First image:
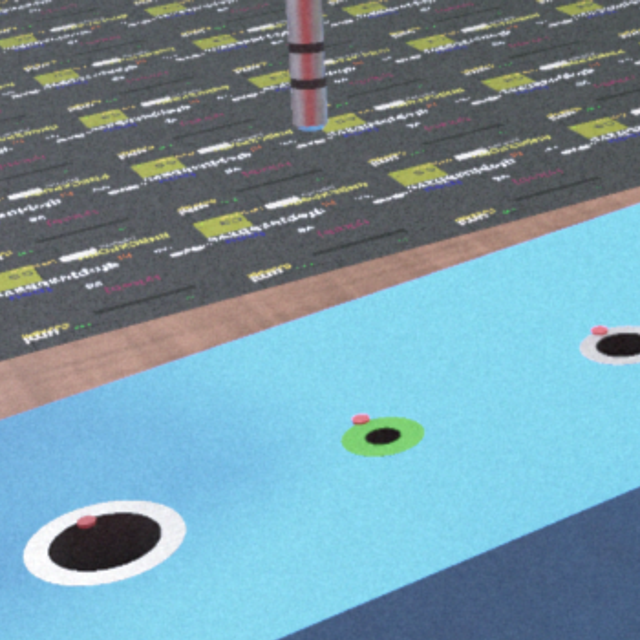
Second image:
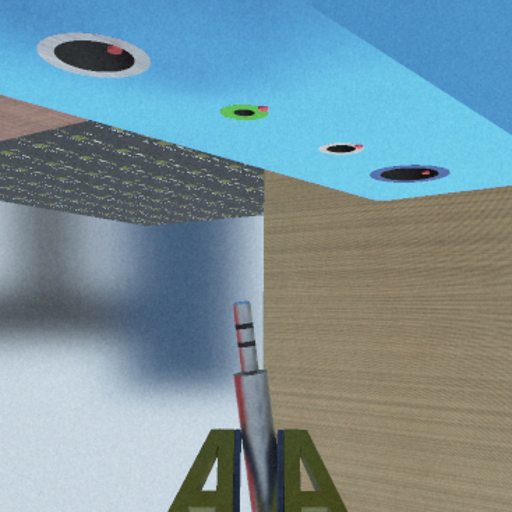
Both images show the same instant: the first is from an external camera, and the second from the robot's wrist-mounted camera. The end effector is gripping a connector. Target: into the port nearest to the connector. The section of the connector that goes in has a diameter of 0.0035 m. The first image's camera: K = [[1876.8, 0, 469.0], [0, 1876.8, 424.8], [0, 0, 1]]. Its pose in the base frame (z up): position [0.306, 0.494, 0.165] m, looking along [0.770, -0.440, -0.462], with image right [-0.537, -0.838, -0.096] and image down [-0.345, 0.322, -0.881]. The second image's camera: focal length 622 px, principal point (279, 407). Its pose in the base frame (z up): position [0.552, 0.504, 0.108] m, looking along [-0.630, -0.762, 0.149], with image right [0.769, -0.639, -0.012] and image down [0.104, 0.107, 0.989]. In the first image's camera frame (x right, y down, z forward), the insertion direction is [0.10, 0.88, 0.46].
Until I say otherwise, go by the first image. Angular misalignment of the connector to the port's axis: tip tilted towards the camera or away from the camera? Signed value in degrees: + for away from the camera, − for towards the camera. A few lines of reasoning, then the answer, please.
If it were straight, the connector would be seen about 72° from end-on
It's seen about 78° from end-on
Its back end leans 78 - 72 = 6° away from the camera, so its tip points towards the camera
So: -6
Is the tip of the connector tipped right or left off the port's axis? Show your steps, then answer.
Tip at (310, 128)
10 mm back along its center line: (305, 27)
If it were straight, that would be at (296, 30)
The difference has a component of 8.7 px right
At about 10.23 px/mm, that's 8.7 / 10.23 = 0.9 mm
Its back end leans asin(0.9 / 10) = 5° that way, so its tip points left
So: left
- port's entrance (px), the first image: (382, 436)
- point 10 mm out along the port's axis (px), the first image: (371, 353)
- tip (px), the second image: (241, 301)
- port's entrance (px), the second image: (244, 112)
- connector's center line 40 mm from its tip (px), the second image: (266, 496)
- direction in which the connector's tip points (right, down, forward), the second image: [-0.12, -0.97, -0.20]
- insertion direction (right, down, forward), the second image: [0.01, -0.99, -0.15]
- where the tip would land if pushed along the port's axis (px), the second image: (241, 107)
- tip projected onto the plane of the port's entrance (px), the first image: (354, 438)
